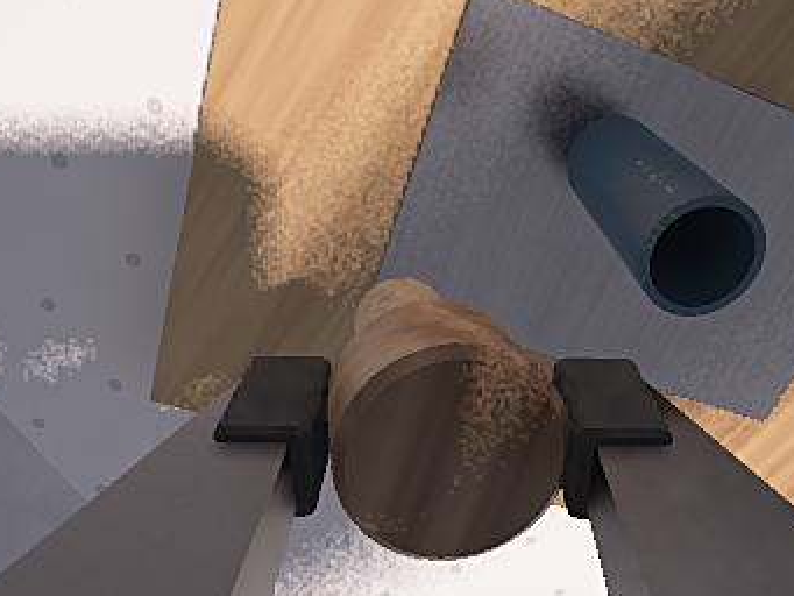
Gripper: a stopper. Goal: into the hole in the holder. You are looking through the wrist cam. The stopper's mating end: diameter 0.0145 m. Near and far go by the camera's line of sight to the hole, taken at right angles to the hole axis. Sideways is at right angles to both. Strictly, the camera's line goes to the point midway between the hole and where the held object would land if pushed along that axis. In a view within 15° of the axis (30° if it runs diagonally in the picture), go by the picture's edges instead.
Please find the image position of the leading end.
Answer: (401, 324)
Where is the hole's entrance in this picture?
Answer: (702, 258)
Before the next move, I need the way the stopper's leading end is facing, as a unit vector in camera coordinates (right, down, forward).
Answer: [-0.15, -0.42, 0.90]
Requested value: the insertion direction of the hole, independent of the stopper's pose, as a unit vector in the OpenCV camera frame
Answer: [-0.04, -0.55, 0.84]
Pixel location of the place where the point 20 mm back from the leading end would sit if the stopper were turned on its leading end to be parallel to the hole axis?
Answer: (403, 407)
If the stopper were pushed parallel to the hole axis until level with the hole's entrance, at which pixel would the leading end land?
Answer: (400, 281)
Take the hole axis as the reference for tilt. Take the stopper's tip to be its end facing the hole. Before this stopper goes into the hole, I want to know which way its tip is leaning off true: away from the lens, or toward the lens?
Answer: Away from the lens
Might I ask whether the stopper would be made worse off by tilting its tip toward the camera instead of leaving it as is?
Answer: No
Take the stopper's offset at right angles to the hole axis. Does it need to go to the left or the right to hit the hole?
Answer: right
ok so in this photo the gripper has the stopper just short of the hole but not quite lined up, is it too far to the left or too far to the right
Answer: too far to the left
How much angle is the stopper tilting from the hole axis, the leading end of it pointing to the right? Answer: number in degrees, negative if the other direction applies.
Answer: -9
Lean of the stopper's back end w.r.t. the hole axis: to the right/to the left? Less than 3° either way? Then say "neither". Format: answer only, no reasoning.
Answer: Right
